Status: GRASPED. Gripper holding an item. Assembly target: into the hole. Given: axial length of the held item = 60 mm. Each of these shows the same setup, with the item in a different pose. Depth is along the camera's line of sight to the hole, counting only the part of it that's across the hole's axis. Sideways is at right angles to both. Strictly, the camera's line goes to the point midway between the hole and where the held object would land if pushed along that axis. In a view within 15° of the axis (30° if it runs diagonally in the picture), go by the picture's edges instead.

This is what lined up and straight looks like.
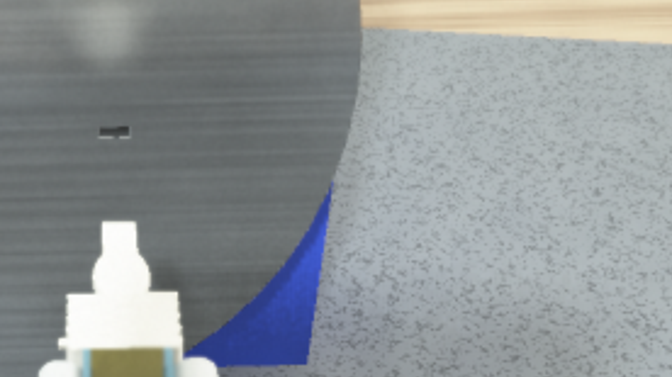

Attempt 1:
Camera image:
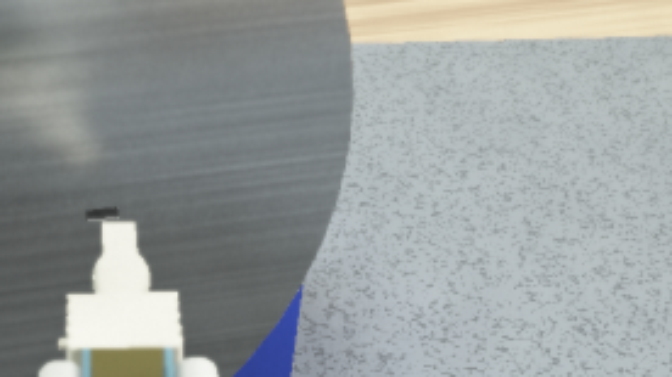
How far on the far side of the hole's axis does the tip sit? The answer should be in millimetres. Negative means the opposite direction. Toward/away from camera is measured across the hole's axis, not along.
-2.7
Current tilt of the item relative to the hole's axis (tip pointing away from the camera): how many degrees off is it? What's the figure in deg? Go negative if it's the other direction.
4

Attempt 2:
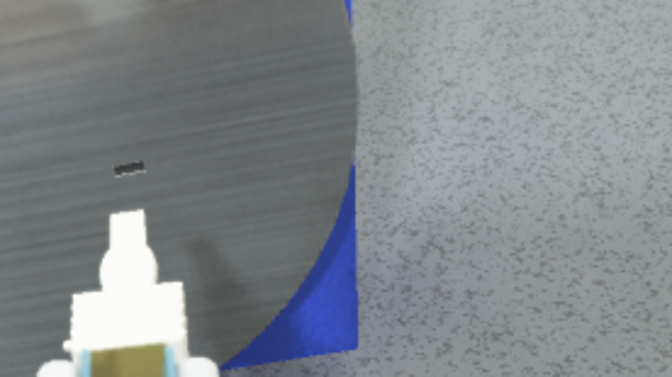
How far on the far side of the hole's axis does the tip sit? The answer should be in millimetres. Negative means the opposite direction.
-9.7
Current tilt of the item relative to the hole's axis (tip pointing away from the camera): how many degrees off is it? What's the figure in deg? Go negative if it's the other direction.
0

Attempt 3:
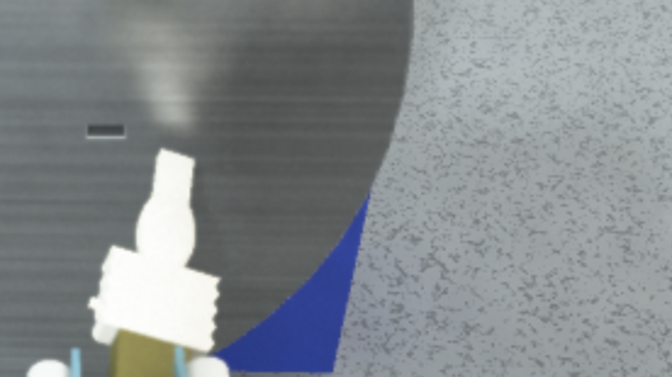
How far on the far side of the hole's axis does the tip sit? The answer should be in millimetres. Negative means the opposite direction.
1.3
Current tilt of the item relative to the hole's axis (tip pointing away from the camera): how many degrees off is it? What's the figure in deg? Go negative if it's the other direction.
-10
